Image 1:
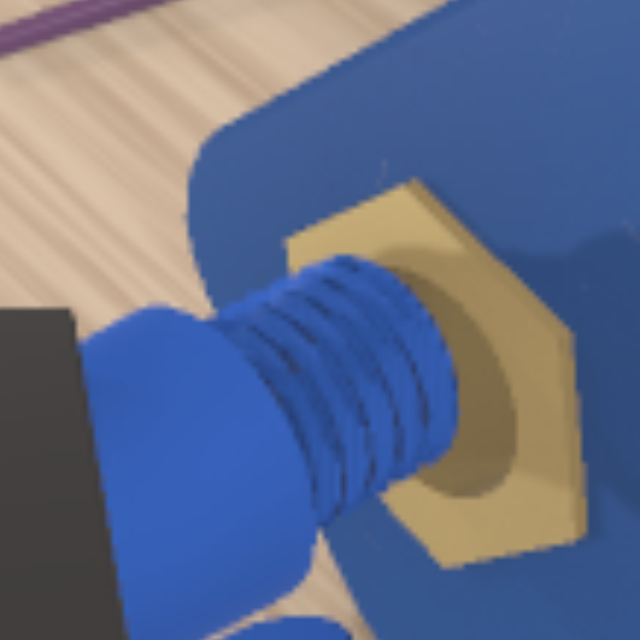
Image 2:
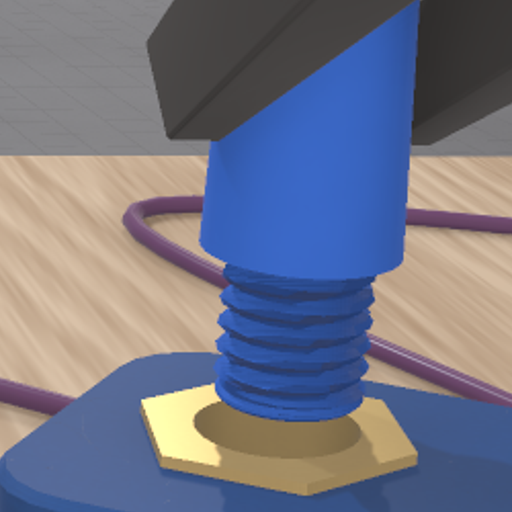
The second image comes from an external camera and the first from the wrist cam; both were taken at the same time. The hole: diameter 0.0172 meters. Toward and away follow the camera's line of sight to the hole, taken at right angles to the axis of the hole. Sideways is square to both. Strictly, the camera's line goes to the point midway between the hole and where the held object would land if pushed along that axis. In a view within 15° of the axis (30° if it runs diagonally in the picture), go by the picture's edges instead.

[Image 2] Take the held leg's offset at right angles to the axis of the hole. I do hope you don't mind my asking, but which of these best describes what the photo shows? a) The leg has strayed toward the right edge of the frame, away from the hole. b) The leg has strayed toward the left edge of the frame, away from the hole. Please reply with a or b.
a
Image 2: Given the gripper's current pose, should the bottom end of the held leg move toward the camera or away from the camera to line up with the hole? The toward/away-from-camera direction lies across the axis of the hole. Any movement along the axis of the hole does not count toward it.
toward
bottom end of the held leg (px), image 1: [381, 357]
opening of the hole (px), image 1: [423, 383]
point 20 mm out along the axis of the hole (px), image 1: [207, 505]
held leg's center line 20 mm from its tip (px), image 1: [160, 479]
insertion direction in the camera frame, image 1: [0.79, -0.33, 0.53]
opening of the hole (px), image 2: [277, 426]
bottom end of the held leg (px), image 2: [288, 396]
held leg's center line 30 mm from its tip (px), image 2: [314, 113]
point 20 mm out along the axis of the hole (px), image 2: [294, 239]
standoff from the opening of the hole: 2.3 mm
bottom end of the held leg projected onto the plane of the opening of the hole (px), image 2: [287, 417]
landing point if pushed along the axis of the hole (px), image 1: [405, 344]
